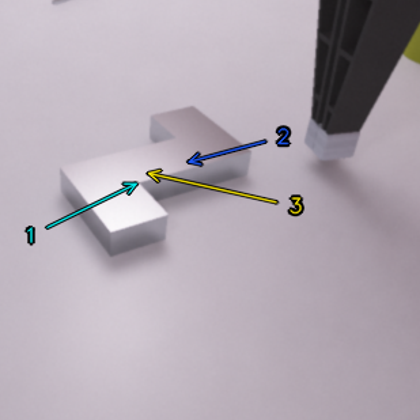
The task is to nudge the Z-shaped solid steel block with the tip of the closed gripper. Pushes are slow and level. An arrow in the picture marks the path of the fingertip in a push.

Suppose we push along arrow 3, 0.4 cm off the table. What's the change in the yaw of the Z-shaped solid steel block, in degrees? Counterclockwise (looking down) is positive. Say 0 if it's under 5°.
20
